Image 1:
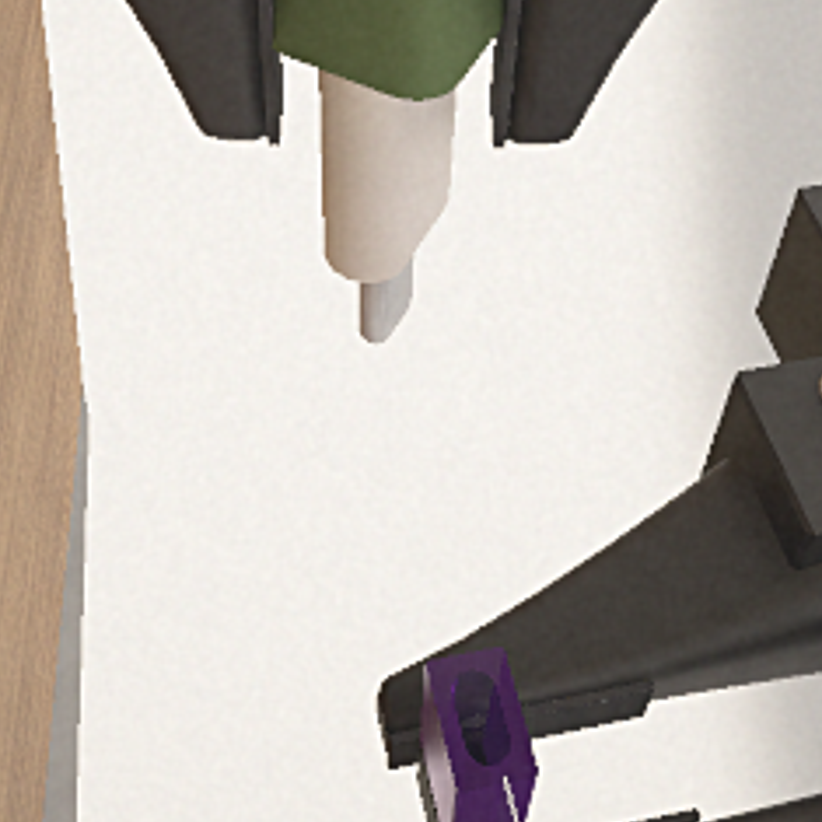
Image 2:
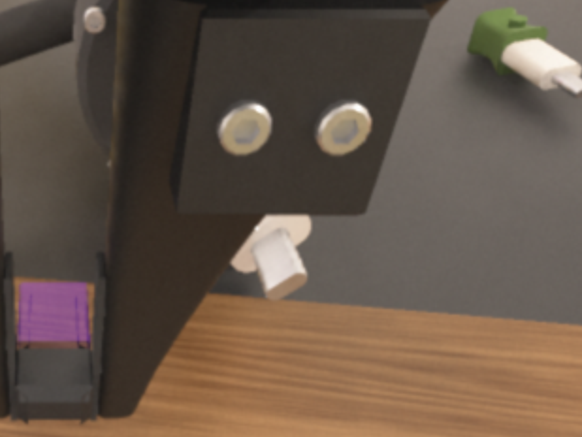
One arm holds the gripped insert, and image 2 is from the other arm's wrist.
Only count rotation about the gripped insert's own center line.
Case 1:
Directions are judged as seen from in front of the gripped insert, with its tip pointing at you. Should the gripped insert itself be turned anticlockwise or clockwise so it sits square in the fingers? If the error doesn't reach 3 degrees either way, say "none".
clockwise
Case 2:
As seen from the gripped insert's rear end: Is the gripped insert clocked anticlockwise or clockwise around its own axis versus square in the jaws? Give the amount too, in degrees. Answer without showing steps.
clockwise, 28 degrees
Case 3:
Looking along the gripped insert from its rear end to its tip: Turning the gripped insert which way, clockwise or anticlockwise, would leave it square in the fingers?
anticlockwise
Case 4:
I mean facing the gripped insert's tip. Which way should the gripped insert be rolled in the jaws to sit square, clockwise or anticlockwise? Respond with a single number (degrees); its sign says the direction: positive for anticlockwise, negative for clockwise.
-28
